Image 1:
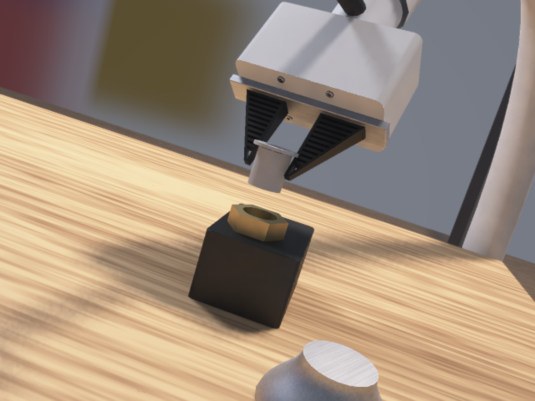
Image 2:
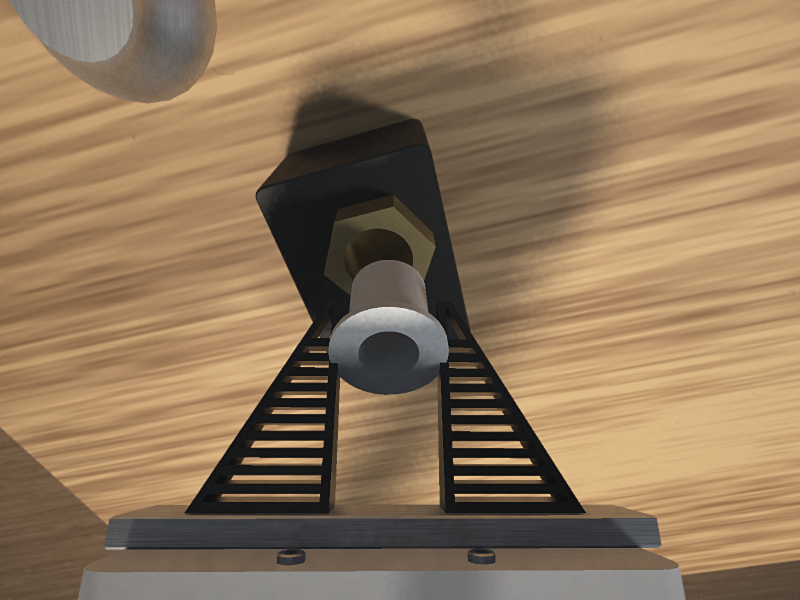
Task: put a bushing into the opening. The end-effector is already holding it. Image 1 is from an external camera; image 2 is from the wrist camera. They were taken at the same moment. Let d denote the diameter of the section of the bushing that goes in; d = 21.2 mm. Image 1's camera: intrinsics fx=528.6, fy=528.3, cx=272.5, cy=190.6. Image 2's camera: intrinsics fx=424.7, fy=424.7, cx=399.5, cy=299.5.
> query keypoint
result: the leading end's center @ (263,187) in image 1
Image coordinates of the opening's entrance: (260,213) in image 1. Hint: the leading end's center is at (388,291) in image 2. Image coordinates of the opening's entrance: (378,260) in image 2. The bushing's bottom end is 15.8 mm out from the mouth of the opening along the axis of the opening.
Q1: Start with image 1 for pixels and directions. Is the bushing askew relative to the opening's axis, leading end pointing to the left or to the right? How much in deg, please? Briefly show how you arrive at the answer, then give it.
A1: Leading end at (263,187)
20 mm back along its center line: (273,156)
If it were straight, that would be at (273,156)
The difference has a component of 0.7 px to the right
At about 1.65 px/mm, that's 0.7 / 1.65 = 0.4 mm
Its tail end leans asin(0.4 / 20) = 1° that way, so its leading end points to the left
=> 1° left
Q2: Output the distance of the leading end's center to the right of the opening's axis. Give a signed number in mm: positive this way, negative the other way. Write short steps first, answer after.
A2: Leading end at (263,187), opening at (260,213)
Gap along the axis ≈ 15.8 mm
Pushed straight in, it lands at (256,211)
Its miss has a component of 3.8 px to the left
Scale that way ≈ 1.63 px/mm
Offset = 3.8 / 1.63 = 2.3 mm
=> -2.3
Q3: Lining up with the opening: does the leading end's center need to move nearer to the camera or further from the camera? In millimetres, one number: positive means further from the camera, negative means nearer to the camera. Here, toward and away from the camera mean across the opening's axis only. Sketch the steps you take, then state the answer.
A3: Image 1: leading end at (263,187), opening at (260,213)
Image 2: leading end at (388,291), opening at (378,260)
Let g be the gap along the axis, d the offset away from image 1's camera, and s the offset to the right in image 1
s ≈ -2.3 mm
In image 1 it looks 16.0 mm out along the axis: 0.97 g + 0.25 d = 16.0
In image 2 it looks 8.5 mm out along the axis: 0.45 g + 0.79 d + 0.41 s = 8.5
Solving: g = 15.7 mm, d = 3.0 mm
=> -3.0
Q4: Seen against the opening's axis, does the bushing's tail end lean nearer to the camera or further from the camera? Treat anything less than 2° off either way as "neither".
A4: Further
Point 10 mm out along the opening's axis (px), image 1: (264,198)
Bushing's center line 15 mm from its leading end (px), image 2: (388,324)
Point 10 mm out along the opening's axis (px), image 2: (377,276)
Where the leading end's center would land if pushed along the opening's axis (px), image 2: (389,265)
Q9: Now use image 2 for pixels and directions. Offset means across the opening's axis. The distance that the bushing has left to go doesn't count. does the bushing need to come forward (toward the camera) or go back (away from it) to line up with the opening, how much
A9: forward, 1.6 mm
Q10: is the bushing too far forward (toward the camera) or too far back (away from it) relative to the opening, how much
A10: too far back, 1.6 mm
